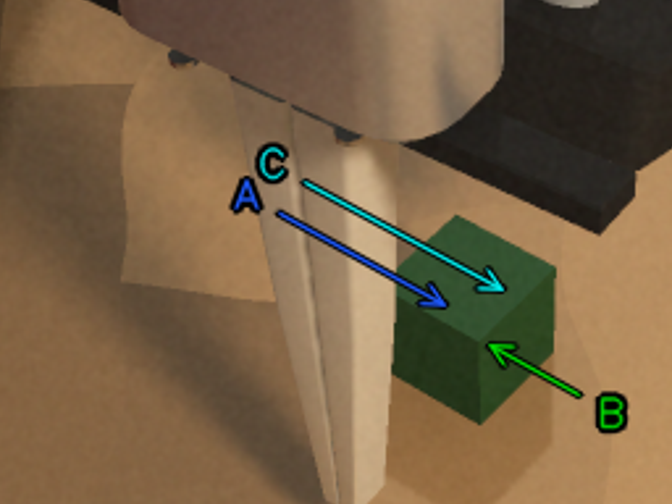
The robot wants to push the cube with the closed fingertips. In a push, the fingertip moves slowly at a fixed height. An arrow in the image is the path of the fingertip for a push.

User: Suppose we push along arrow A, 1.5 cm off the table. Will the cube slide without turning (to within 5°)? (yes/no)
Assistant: yes
